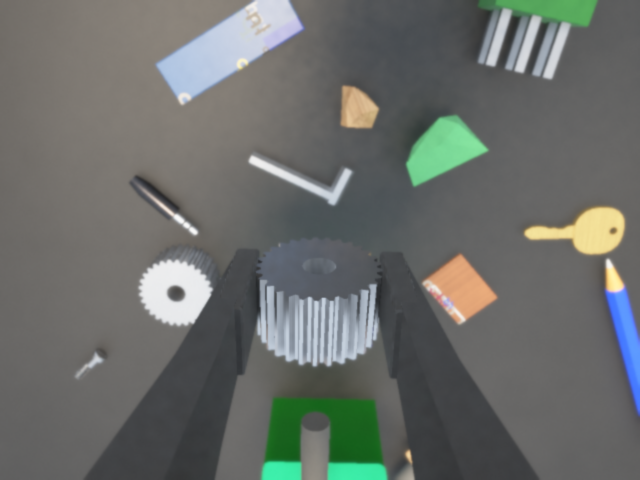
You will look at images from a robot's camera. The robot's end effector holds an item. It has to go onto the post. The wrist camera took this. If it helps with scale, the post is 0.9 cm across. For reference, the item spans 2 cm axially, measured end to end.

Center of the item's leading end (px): (317, 326)
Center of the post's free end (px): (315, 421)
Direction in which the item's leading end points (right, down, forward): [-0.03, 0.89, 0.45]
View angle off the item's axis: 54 degrees
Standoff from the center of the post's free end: 34 mm
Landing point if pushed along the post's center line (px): (315, 420)
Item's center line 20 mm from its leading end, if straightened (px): (318, 264)
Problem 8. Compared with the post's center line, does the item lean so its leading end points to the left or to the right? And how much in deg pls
0 degrees
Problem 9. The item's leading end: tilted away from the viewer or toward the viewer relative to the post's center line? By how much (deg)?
Away, 5 degrees
